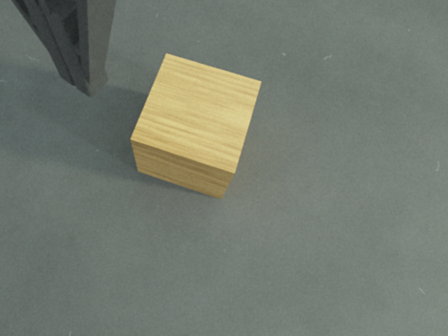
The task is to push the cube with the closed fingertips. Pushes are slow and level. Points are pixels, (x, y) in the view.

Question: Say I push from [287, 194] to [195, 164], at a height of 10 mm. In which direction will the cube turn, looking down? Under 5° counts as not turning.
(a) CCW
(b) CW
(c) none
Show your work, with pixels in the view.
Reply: In the view, it goes mostly left.
The center of mass is at [195, 129]. Projected to the push's height, it's at [193, 139].
The push's line passes below the center of mass.
Pushing left, below the center of mass, turns it clockwise.
Answer: b
